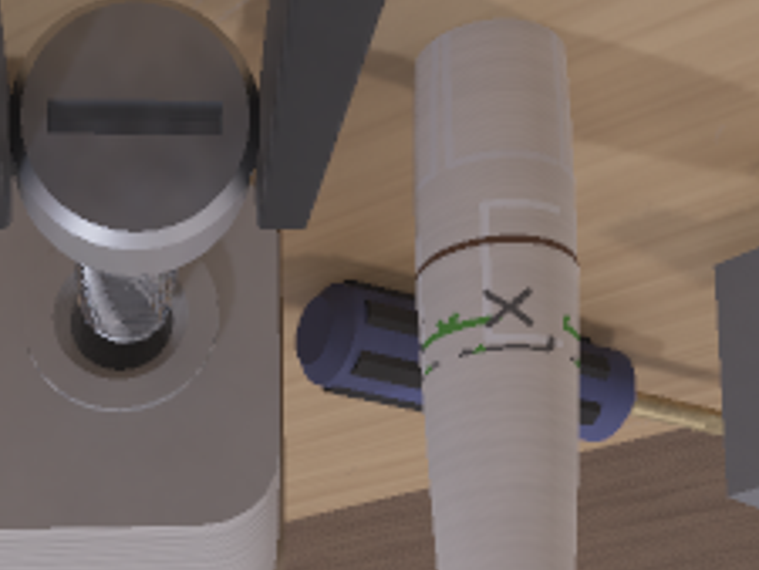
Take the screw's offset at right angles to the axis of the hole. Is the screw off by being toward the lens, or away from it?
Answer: Away from the lens, 2 mm.

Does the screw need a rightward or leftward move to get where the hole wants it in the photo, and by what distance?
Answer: Leftward, 1 mm

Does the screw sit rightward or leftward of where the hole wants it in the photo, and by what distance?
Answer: Rightward, 1 mm

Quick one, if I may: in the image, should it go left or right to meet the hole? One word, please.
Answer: left

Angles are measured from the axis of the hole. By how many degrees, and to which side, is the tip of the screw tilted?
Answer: 4° to the left

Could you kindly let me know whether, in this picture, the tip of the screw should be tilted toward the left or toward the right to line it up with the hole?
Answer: The tip should be tilted toward the right.

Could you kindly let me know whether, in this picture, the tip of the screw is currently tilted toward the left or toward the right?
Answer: The tip is tilted toward the left.

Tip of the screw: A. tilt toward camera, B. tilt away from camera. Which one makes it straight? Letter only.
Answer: A

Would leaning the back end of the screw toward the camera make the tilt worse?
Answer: Yes

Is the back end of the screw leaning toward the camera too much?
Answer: Yes
